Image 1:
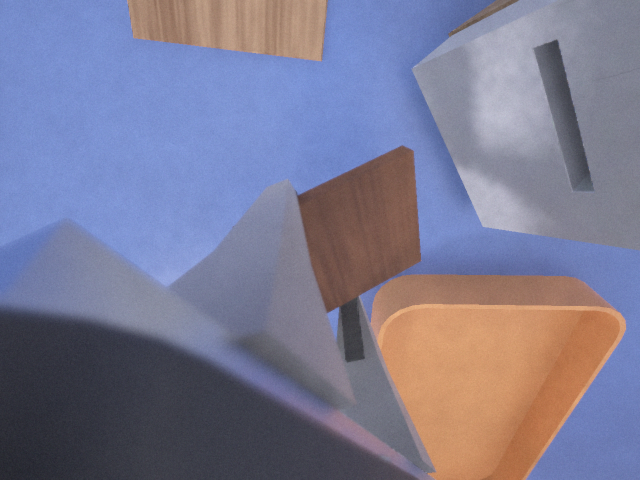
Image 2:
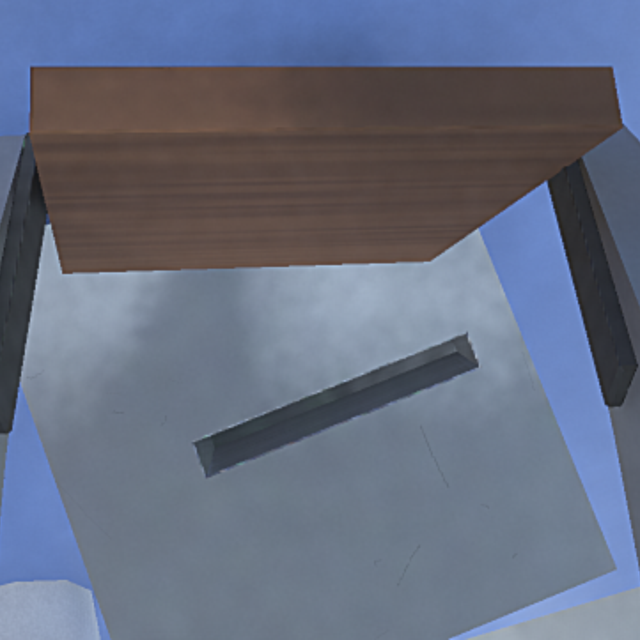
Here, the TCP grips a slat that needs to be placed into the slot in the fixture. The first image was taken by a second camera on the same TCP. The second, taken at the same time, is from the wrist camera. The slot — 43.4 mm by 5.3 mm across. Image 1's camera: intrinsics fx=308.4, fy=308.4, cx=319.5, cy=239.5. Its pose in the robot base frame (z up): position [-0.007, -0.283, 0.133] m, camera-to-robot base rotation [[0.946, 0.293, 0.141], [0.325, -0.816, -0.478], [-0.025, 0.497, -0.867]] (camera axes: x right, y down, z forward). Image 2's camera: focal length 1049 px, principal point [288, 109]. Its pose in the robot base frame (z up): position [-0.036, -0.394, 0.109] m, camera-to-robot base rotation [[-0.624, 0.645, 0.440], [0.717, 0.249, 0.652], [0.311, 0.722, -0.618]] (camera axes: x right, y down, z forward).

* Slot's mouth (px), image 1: [565, 126]
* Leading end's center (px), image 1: [413, 209]
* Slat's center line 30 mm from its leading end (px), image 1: [330, 253]
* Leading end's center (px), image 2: [250, 247]
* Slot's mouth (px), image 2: [337, 404]
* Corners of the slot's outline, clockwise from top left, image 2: [193, 442], [466, 333], [479, 367], [206, 476]
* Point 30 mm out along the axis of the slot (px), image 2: [350, 445]
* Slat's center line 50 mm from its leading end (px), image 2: [334, 103]
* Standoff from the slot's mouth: 34.7 mm
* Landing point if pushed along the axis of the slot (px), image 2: [257, 243]
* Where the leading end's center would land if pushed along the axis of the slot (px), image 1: [480, 144]
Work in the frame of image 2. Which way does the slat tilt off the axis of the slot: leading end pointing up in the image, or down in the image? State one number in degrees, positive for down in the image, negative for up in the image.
13
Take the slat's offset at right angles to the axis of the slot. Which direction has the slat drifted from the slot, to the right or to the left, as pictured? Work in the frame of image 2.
It has drifted to the left.
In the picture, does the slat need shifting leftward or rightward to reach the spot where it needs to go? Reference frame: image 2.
It needs shifting rightward.
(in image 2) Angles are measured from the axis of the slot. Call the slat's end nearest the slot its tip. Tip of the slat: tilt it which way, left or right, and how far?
9° to the right
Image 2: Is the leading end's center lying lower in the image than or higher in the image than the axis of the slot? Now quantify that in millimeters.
Higher, 23.6 mm
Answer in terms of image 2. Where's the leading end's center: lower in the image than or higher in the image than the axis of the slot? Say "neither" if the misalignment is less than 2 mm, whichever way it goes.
Higher
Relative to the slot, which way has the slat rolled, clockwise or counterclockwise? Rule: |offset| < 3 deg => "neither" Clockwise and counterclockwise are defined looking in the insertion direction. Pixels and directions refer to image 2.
Clockwise
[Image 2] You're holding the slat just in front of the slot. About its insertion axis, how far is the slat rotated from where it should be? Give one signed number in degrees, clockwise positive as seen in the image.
+19°
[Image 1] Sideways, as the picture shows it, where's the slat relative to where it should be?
Too far left
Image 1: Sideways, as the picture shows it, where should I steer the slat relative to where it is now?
Further right
